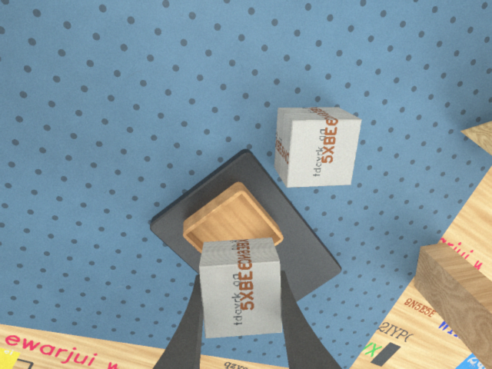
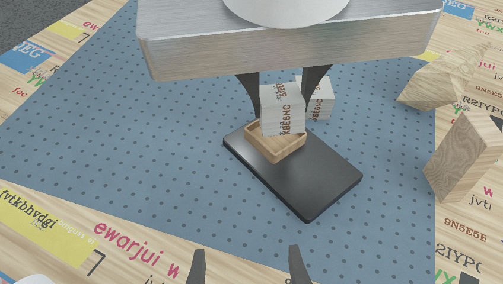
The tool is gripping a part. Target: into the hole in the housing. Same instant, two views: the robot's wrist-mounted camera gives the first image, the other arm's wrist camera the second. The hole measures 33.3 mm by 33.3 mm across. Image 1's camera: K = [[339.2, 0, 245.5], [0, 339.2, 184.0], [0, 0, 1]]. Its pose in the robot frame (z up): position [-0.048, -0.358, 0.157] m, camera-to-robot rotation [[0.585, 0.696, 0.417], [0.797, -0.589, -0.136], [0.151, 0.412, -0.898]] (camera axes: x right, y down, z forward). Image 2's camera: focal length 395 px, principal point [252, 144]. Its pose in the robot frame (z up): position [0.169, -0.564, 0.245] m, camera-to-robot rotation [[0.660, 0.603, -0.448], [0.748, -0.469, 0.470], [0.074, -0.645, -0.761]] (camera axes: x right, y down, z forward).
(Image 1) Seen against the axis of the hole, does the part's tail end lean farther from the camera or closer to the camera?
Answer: Closer
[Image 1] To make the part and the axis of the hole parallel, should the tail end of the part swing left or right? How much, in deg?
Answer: 4 degrees right
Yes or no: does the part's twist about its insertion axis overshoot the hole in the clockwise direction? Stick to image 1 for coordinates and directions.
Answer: Yes
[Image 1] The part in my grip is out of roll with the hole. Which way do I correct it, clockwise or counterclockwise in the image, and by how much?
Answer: Counterclockwise, by 35°.
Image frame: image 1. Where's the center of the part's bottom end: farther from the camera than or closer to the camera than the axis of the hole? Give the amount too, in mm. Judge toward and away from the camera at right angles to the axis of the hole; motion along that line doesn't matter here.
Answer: 7.4 mm farther
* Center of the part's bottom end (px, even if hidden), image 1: [239, 270]
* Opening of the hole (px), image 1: [234, 237]
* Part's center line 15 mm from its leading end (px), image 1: [240, 287]
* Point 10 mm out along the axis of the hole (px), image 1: [237, 249]
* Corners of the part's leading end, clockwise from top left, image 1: [205, 242], [270, 238], [273, 297], [209, 302]
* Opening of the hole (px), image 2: [275, 130]
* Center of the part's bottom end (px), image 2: [280, 123]
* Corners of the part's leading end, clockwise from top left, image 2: [257, 114], [295, 110], [303, 132], [263, 137]
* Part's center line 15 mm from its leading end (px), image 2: [279, 106]
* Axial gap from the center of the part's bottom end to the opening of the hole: 16.3 mm
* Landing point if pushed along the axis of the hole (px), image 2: [277, 137]
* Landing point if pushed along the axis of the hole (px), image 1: [235, 249]
